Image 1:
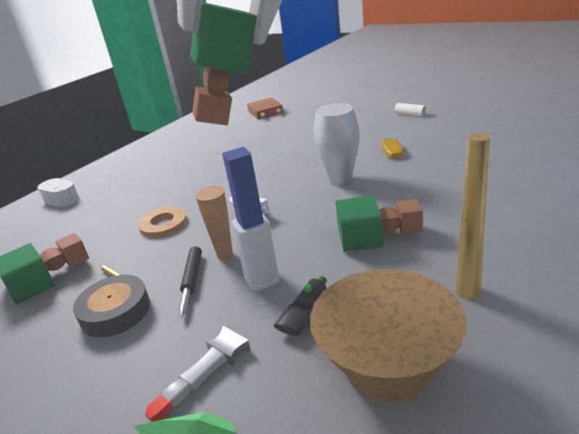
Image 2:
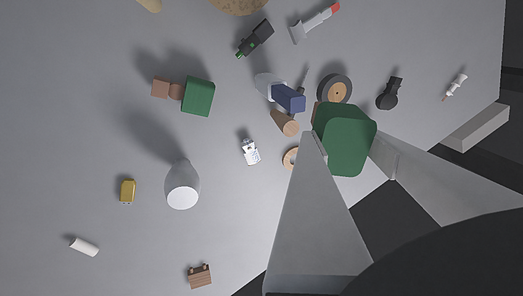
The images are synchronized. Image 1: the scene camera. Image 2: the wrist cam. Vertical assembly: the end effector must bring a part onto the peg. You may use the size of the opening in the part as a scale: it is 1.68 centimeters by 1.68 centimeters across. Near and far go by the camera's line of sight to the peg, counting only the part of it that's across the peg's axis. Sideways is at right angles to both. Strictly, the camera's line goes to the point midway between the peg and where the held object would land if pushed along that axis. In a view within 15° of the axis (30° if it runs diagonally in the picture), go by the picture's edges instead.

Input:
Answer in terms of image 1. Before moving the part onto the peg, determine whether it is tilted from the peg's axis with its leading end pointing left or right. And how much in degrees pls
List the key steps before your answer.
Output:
Leading end at (209, 119)
50 mm back along its center line: (221, 38)
If it were straight, that would be at (191, 38)
The difference has a component of 29.8 px right
At about 1.69 px/mm, that's 29.8 / 1.69 = 17.6 mm
Its rear end leans asin(17.6 / 50) = 21° that way, so its leading end points left
Answer: Left, 21°
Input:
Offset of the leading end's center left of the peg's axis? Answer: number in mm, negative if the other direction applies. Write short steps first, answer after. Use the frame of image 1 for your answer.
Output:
Leading end at (209, 119), peg at (236, 153)
Gap along the axis ≈ 27.1 mm
Pushed straight on, it lands at (218, 157)
Its miss has a component of 18.2 px left
Scale that way ≈ 1.5 px/mm
Offset = 18.2 / 1.5 = 12.1 mm
Answer: 12.1
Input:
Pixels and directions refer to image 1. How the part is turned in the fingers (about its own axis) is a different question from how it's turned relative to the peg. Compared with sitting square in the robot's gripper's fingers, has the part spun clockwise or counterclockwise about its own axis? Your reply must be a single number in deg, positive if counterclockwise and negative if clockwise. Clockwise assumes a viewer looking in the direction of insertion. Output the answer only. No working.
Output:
-8
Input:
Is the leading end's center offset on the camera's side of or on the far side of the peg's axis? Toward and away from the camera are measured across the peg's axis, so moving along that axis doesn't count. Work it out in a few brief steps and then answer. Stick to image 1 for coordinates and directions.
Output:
Image 1: leading end at (209, 119), peg at (236, 153)
Image 2: leading end at (323, 113), peg at (298, 105)
Let g be the gap along the axis, d the offset away from image 1's camera, and s the offset to the right in image 1
s ≈ -12.1 mm
In image 1 it looks 24.4 mm out along the axis: 0.92 g + 0.38 d + 0.01 s = 24.4
In image 2 it looks -6.4 mm across the axis (down is positive): 0.91 d + 0.41 s = -6.4
Solving: g = 27.3 mm, d = -1.6 mm
Answer: Camera's side
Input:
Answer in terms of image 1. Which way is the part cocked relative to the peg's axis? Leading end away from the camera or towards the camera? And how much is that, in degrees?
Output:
Towards, 4°
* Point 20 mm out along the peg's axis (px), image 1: (230, 125)
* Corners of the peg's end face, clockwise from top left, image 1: (221, 152), (243, 146), (251, 153), (228, 160)
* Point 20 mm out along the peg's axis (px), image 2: (307, 111)
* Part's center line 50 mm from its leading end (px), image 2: (337, 137)
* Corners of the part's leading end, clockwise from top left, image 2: (314, 101), (338, 103), (332, 125), (310, 122)
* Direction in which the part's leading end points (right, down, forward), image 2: [0.06, -0.47, 0.88]
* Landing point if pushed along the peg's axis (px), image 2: (309, 104)
